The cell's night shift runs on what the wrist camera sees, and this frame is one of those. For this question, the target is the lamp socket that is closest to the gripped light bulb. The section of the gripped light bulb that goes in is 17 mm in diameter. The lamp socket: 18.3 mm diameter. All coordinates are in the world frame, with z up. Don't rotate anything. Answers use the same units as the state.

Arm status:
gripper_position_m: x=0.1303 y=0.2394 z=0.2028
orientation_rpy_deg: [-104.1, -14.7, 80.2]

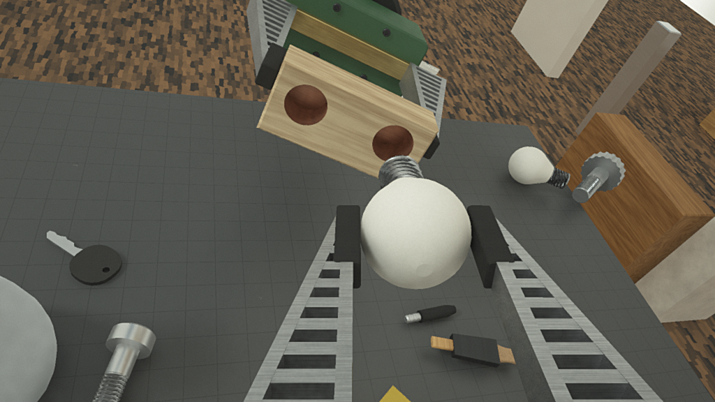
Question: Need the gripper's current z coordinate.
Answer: 0.2028
